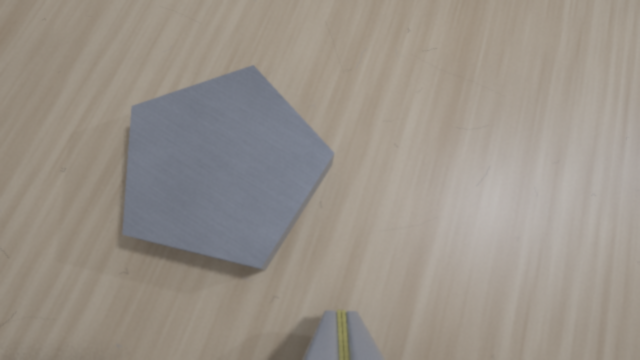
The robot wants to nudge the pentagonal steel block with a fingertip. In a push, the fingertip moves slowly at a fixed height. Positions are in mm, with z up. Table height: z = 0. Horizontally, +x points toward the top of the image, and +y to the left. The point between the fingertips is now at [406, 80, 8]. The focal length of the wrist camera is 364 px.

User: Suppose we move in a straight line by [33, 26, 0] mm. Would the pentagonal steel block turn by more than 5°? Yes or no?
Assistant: No
